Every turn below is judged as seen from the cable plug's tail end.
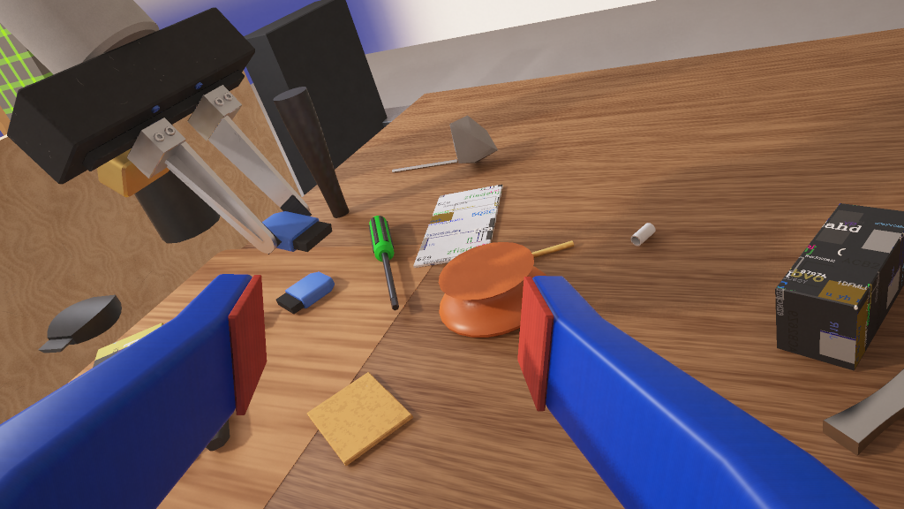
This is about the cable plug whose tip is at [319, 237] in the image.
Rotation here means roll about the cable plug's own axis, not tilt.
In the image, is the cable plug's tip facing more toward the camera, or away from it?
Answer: toward
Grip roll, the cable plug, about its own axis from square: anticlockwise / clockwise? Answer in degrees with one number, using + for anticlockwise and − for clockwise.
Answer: 5.2
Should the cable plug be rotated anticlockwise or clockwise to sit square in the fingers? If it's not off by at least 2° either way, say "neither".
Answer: clockwise
